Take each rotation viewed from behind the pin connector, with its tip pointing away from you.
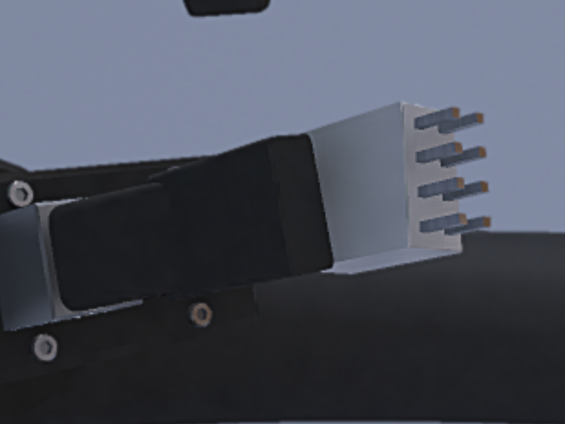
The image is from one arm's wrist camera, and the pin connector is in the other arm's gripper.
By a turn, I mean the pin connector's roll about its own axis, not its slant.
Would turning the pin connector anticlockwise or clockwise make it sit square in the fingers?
Clockwise
